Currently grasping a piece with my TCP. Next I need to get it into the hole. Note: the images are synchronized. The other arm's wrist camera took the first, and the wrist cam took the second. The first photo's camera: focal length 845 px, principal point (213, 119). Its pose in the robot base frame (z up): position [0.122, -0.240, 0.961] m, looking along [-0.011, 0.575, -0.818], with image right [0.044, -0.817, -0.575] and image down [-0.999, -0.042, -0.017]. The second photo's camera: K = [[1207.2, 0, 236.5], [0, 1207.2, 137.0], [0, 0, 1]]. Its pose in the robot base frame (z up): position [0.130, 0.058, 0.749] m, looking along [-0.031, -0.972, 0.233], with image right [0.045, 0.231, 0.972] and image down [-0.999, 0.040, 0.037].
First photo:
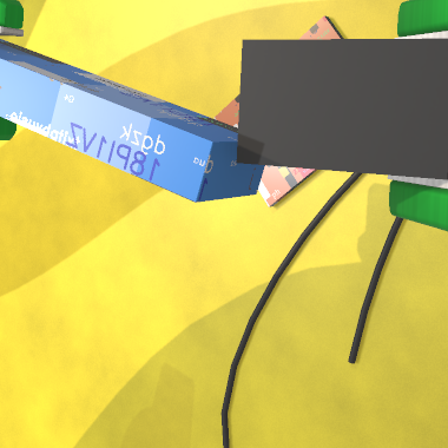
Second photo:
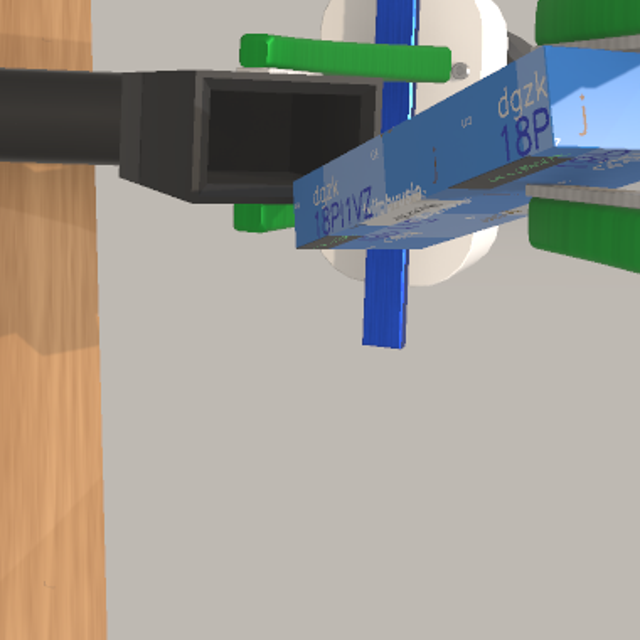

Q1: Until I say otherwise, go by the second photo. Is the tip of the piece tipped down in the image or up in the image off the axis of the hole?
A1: down
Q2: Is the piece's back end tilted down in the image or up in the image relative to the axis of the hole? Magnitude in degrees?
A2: up, 15.2 deg
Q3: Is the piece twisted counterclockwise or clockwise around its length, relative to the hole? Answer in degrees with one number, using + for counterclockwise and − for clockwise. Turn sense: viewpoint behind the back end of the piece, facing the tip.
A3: -0.4
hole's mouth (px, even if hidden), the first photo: (281, 104)
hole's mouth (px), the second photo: (289, 139)
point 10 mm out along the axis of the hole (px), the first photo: (239, 103)
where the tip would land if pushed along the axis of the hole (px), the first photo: (249, 171)
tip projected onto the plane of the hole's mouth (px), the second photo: (350, 214)
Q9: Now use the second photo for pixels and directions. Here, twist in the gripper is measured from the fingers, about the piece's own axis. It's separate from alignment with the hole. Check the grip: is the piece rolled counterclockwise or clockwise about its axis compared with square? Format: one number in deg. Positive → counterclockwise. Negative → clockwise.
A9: 0.0
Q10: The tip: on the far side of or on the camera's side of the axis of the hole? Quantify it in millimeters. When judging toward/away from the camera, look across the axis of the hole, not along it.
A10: far side, 14.6 mm
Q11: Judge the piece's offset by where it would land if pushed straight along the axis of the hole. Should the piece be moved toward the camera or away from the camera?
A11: toward the camera
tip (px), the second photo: (356, 216)
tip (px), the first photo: (236, 170)
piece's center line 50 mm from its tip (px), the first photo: (53, 95)
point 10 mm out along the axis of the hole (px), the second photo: (309, 141)
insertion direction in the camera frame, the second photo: [-0.30, -0.04, 0.95]
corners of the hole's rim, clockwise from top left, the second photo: (213, 89), (365, 95), (361, 187), (209, 184)
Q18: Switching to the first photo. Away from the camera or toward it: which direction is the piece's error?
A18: Toward the camera.
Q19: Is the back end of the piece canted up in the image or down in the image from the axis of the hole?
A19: up
